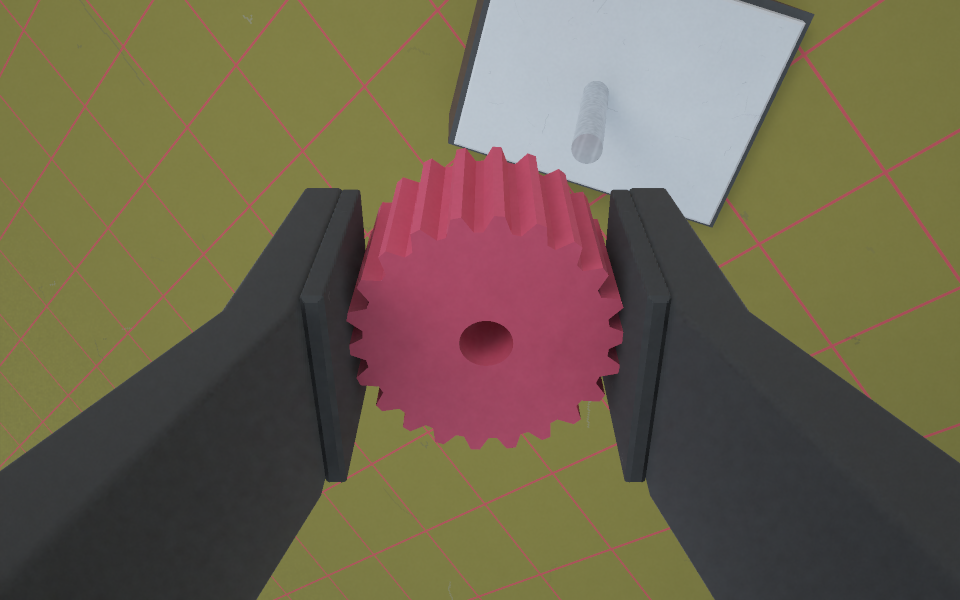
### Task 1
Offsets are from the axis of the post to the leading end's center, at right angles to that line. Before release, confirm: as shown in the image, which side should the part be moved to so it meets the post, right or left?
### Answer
Right

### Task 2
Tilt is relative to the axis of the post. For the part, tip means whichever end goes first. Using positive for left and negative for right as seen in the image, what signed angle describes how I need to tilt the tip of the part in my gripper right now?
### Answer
-9°
